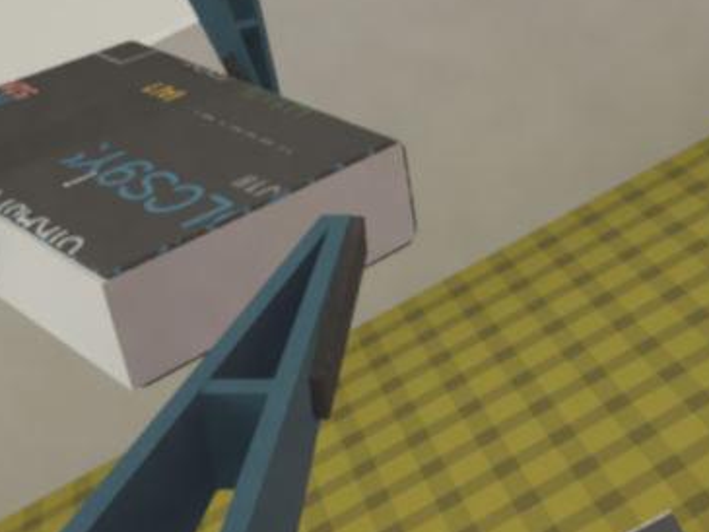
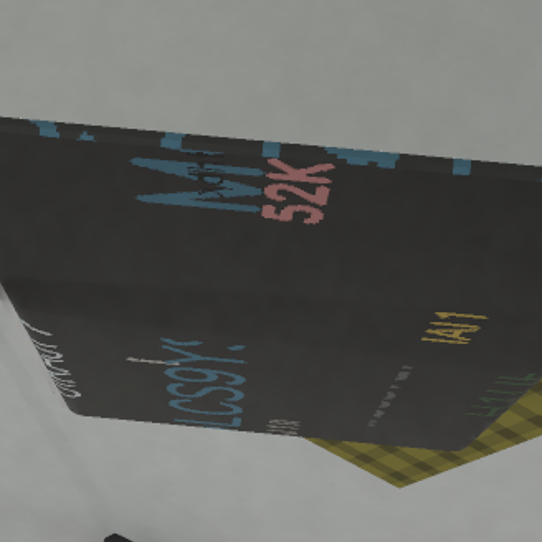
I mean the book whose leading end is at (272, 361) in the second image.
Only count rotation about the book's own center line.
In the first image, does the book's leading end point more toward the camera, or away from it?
toward
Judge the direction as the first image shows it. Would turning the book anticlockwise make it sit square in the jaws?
no
